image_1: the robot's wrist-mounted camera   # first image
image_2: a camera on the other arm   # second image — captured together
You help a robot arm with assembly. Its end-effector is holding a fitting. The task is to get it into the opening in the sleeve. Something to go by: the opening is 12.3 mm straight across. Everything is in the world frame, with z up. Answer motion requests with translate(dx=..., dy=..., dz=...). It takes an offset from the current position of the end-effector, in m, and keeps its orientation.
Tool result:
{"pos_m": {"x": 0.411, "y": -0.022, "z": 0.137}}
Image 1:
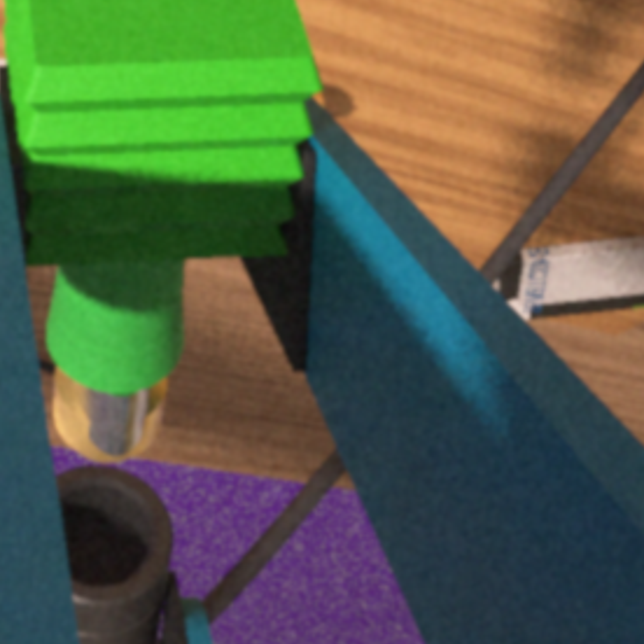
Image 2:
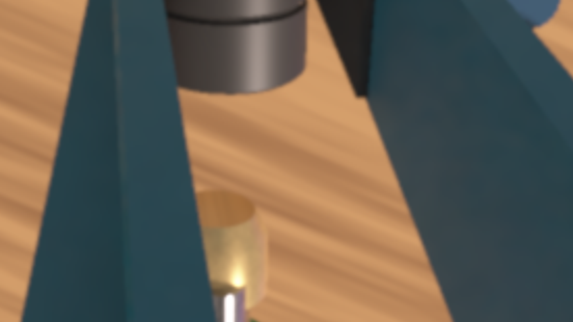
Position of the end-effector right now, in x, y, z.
{"x": 0.411, "y": -0.022, "z": 0.137}
